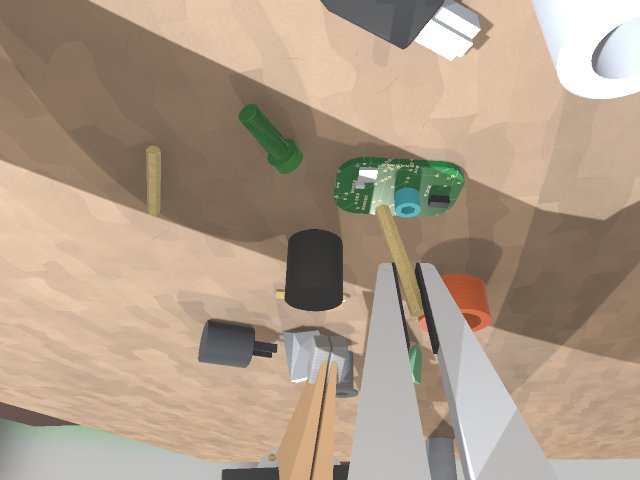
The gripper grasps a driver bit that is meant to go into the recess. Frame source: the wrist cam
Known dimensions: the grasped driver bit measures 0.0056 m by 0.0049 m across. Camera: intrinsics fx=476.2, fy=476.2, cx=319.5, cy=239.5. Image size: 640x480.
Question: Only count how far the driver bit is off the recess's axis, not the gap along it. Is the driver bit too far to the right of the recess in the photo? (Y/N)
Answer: N
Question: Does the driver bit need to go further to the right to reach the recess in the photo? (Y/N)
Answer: Y
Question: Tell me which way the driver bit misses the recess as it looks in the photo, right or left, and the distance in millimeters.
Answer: Left, 10 millimeters
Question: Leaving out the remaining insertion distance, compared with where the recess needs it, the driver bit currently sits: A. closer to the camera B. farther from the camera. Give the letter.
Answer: A
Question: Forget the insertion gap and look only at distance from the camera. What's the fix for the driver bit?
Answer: Move it away from the camera.
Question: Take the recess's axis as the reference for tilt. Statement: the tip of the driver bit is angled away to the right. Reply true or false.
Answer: false
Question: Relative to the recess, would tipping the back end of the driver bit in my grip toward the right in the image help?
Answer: No
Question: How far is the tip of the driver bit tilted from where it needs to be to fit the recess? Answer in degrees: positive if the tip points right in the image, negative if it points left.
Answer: -13°
